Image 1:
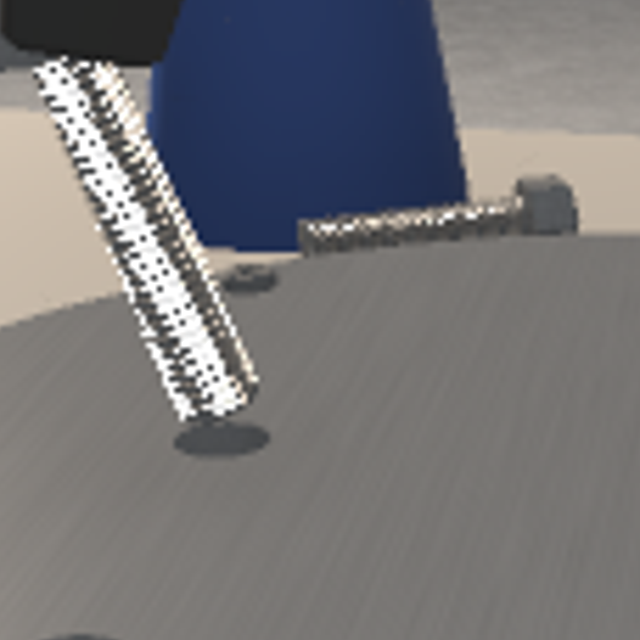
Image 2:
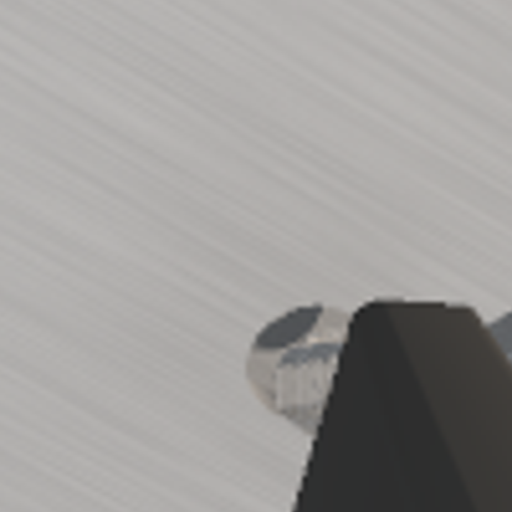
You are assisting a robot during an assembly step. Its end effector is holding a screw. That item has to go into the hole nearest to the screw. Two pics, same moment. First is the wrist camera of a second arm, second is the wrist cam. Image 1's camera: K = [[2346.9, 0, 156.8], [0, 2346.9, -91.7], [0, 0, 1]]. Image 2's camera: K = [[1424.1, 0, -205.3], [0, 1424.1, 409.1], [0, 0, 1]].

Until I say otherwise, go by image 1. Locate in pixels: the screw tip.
(220, 403)
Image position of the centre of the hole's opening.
(222, 439)
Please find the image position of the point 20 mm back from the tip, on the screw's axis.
(139, 217)
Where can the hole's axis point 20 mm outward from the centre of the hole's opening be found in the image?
(208, 235)
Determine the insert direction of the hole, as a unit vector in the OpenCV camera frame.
[0.07, 0.99, 0.14]
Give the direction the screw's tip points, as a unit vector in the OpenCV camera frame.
[0.38, 0.91, 0.18]
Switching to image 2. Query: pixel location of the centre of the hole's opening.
(310, 364)
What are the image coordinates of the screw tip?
(327, 384)
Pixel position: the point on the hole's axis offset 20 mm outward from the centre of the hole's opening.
(387, 481)
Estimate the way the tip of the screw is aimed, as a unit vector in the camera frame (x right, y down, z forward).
[0.07, -0.07, 0.99]
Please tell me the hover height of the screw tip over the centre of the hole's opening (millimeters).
3.4
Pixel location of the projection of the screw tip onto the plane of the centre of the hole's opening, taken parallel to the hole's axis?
(315, 367)
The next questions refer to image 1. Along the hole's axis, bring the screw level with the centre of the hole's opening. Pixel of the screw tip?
(223, 438)
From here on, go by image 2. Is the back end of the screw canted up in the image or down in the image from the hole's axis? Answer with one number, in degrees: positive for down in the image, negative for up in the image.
-19
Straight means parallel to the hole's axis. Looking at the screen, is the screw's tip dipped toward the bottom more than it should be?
Yes
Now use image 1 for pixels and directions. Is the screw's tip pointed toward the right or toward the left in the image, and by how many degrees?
Toward the right, 19°
